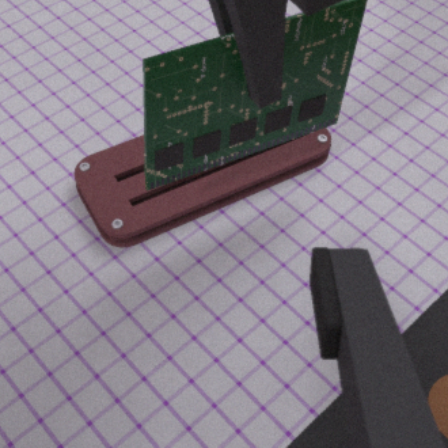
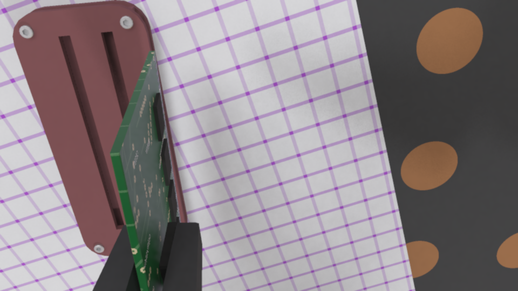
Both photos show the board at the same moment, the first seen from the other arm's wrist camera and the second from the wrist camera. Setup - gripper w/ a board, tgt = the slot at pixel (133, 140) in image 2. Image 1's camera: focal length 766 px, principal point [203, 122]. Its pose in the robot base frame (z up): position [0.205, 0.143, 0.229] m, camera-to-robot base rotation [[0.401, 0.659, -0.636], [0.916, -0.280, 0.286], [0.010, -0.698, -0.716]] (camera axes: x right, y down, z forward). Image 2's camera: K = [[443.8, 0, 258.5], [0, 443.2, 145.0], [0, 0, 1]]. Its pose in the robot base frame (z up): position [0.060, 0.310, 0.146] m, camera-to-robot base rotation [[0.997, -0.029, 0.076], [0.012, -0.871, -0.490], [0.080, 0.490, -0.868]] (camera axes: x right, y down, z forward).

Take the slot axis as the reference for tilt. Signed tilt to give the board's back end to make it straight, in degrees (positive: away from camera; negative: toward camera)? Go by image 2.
+2°
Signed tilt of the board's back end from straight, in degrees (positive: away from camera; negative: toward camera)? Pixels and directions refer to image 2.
-2°
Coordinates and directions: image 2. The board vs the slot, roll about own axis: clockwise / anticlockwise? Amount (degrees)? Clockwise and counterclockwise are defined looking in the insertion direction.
clockwise, 2°
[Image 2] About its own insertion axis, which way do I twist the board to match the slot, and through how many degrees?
Counterclockwise, through 2 degrees.
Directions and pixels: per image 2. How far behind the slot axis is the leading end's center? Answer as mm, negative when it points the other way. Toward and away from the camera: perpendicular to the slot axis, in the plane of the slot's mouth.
-5.9
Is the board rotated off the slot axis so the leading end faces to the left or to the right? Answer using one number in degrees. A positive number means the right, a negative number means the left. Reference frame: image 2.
-1
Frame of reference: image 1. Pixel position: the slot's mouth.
[222, 165]
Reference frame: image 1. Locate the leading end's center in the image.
[245, 154]
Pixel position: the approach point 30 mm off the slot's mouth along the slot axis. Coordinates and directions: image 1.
[225, 111]
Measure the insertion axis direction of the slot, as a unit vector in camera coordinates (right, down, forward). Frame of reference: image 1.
[-0.01, 0.70, 0.72]
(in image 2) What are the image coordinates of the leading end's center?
[170, 168]
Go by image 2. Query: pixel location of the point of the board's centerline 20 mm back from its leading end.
[165, 204]
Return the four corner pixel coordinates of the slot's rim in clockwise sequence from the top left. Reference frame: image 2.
[100, 32], [112, 31], [158, 224], [149, 225]
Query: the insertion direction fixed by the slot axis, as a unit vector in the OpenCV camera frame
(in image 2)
[-0.08, -0.49, 0.87]
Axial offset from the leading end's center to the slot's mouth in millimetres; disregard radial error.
21.9 mm
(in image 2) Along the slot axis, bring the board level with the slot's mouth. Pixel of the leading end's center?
[175, 136]
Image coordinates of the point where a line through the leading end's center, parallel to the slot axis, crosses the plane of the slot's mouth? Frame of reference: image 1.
[242, 192]
